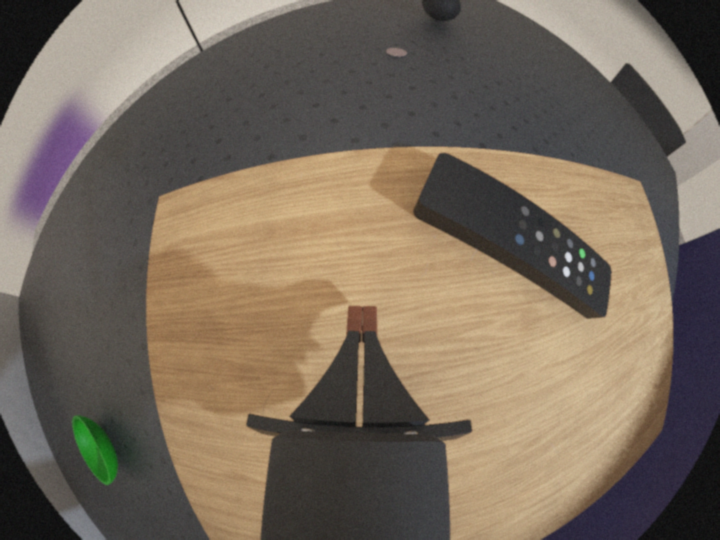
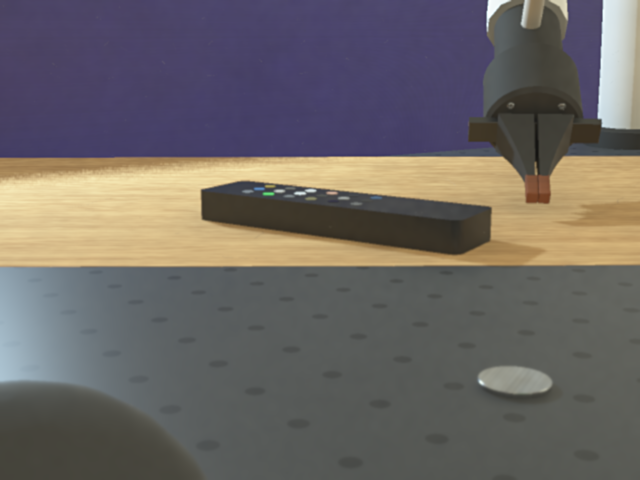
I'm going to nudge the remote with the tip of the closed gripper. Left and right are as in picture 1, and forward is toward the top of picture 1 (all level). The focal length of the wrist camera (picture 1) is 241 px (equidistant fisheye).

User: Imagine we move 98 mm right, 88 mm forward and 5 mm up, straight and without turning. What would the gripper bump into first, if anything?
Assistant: The remote

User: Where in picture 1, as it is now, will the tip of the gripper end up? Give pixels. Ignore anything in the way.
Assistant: (499, 178)

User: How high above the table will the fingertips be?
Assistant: 18 mm
